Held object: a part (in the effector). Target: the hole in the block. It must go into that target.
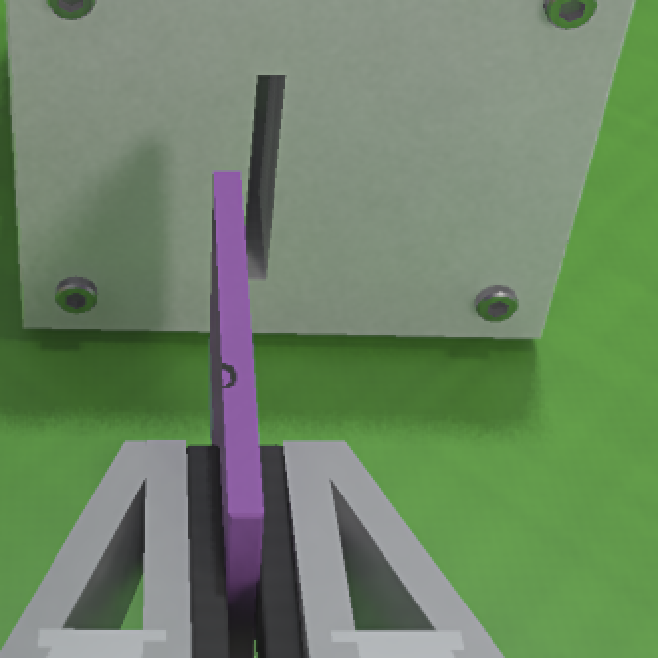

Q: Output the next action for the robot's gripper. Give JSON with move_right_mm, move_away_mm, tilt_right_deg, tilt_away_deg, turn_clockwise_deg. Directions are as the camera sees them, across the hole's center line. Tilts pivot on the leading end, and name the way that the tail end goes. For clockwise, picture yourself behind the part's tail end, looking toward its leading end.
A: {"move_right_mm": 3.8, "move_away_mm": 1.6, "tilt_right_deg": 0, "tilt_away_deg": 0, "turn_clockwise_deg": 2}
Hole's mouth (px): (261, 183)
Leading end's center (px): (223, 280)
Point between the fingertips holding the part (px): (233, 480)
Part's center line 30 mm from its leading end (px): (238, 601)
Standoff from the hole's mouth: 13.8 mm
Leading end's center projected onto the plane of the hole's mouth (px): (218, 172)
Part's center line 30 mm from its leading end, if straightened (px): (238, 601)
